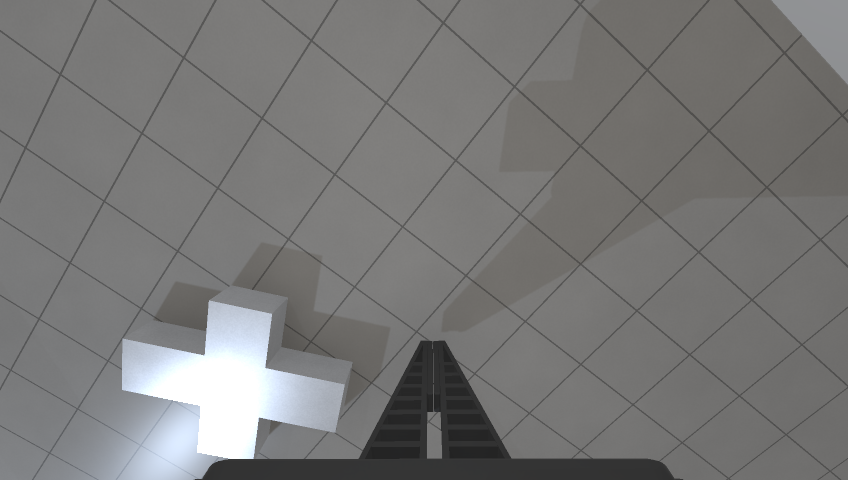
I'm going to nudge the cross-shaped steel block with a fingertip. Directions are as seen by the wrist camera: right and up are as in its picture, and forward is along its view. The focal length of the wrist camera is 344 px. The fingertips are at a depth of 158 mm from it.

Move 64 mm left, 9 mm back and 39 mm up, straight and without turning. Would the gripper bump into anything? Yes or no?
No

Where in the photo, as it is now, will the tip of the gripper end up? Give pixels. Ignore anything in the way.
(284, 266)

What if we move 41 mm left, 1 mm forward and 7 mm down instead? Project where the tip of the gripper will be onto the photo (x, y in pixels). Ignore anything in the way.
(344, 363)
